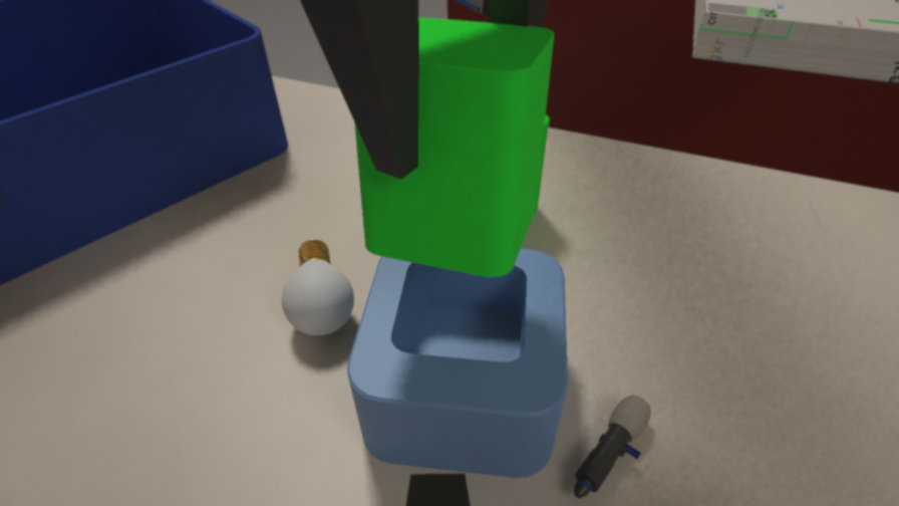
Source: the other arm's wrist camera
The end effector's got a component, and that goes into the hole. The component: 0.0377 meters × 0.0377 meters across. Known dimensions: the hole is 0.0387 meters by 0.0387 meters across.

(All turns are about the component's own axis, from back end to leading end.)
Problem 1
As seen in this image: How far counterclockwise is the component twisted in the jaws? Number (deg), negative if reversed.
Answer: +16.9

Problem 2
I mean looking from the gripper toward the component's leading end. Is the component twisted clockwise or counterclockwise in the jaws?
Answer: Counterclockwise

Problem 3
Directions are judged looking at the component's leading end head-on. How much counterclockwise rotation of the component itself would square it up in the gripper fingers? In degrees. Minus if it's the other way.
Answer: +16.9
